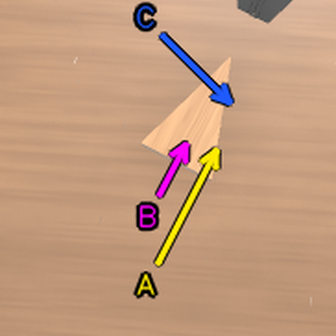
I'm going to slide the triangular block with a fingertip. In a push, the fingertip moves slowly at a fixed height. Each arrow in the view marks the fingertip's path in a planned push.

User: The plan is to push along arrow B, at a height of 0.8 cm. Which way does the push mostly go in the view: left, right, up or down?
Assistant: up

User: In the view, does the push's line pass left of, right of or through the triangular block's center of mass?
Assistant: Through it

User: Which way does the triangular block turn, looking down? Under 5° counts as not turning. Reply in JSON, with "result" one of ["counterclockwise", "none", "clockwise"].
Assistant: {"result": "none"}
